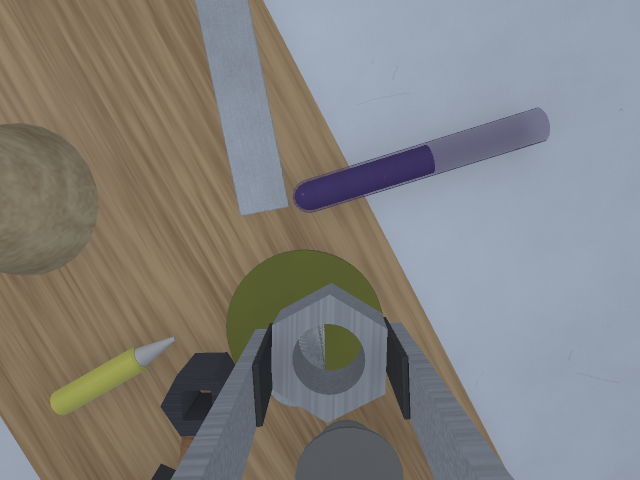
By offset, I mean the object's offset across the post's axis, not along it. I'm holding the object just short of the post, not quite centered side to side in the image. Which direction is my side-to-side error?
Rightward.
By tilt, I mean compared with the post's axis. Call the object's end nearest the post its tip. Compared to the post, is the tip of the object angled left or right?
Right.
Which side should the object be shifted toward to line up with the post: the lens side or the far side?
the far side
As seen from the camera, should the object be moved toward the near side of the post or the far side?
far
